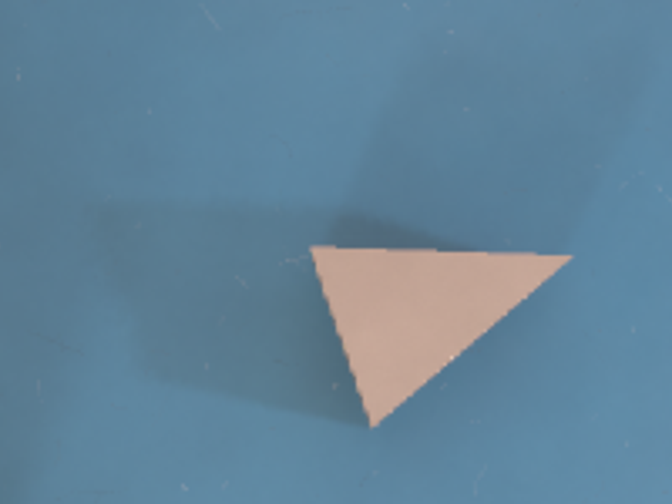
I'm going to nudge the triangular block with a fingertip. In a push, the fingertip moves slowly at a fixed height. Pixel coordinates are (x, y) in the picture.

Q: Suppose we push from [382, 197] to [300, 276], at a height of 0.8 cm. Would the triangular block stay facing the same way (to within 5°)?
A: No
